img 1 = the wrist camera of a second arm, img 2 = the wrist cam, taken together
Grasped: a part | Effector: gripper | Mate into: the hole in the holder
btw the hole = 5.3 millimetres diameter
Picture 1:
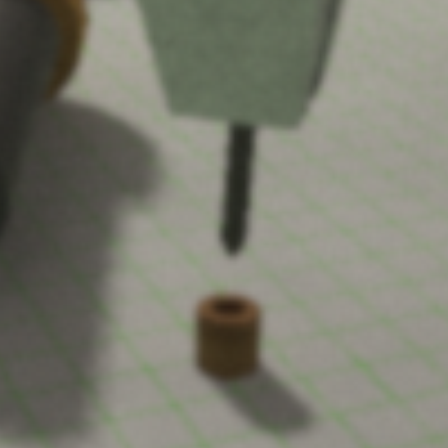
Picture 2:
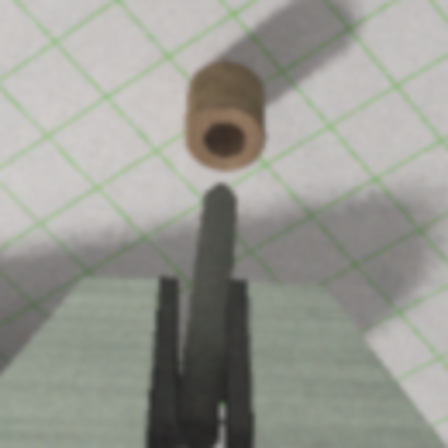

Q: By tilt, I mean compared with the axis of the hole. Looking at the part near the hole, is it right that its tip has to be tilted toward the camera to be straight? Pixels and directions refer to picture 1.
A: No
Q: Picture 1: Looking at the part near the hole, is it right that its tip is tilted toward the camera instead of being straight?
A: Yes
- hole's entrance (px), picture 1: (229, 307)
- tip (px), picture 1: (231, 255)
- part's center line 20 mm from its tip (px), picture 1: (242, 128)
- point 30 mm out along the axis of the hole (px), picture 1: (237, 123)
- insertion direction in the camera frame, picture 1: [-0.01, 0.91, 0.41]
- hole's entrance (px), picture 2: (224, 140)
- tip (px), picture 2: (221, 187)
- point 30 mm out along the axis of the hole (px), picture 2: (221, 335)
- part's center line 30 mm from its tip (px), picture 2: (199, 407)
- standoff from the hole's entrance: 8.9 mm
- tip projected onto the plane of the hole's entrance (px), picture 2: (222, 139)
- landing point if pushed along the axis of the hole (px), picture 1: (229, 307)
